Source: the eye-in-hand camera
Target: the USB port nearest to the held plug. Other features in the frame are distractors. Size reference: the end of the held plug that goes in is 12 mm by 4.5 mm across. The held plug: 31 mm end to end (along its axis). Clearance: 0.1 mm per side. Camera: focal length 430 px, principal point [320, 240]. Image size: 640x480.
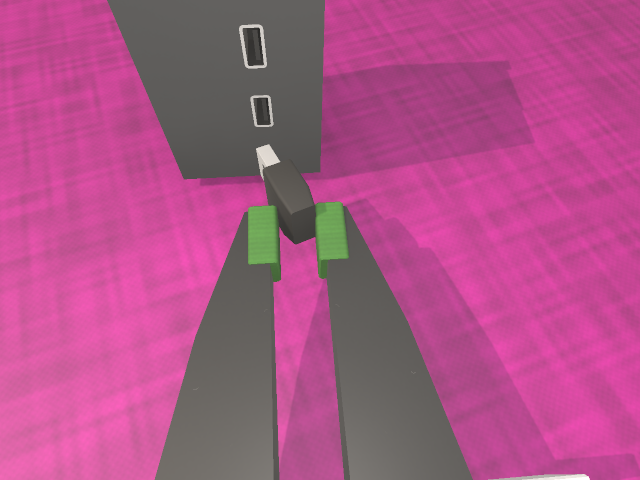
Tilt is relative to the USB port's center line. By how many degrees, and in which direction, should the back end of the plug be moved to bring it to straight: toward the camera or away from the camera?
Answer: 11°, away from the camera
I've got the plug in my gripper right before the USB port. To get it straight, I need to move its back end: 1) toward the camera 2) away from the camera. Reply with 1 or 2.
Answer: 2
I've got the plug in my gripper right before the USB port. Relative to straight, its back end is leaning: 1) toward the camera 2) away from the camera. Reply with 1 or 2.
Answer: 1
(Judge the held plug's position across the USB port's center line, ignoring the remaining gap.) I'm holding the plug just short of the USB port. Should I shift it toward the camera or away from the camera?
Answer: I should shift it toward the camera.
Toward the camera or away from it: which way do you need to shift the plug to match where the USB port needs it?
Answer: Toward
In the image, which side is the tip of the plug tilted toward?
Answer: Left
